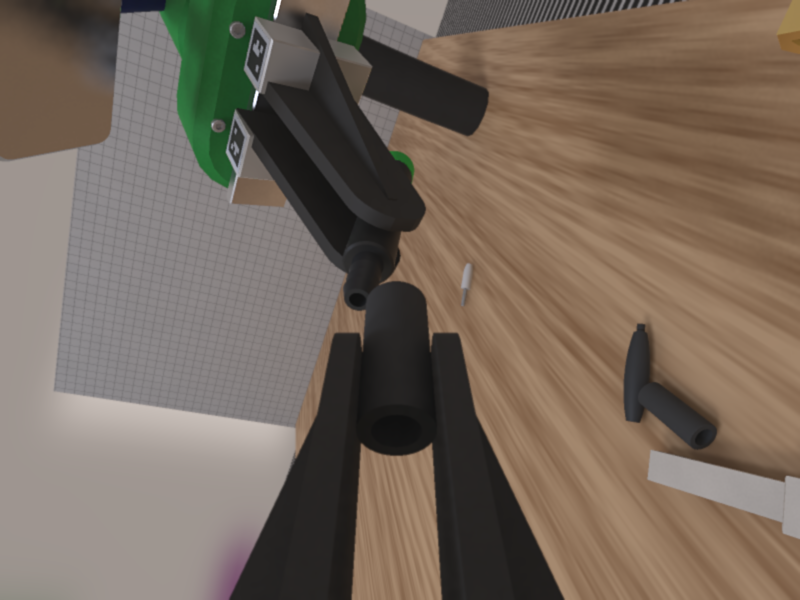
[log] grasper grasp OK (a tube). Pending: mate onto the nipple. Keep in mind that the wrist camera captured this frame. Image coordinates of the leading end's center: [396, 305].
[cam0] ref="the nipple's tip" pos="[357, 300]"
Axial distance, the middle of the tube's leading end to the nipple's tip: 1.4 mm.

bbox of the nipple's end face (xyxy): [343, 288, 371, 310]
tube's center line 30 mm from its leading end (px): [396, 408]
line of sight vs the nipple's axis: 39°
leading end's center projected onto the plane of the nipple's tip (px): [397, 301]
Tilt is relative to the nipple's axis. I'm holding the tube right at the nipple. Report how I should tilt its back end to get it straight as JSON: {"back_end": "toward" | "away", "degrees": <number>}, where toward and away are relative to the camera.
{"back_end": "away", "degrees": 2}
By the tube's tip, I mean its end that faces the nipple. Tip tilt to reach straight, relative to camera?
2° toward the camera.
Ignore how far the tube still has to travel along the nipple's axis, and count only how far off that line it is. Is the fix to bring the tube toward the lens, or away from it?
Away from the lens, 2.2 mm.
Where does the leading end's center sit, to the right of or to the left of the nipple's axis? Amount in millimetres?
right, 8.8 mm
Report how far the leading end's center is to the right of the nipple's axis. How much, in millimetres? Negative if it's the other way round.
8.8
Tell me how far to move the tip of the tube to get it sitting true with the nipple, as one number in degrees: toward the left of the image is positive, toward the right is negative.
-6°
